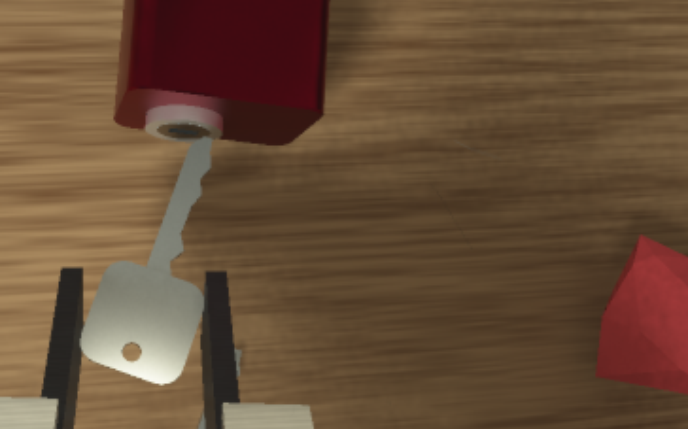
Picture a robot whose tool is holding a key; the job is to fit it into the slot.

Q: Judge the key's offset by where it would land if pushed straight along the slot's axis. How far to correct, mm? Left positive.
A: 5.6 mm
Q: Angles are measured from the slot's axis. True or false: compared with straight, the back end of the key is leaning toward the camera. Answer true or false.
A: true
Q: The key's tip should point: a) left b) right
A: a
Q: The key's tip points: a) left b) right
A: b
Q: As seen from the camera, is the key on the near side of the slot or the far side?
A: near
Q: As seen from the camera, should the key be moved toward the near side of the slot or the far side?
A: far
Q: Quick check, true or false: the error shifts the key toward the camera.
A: True
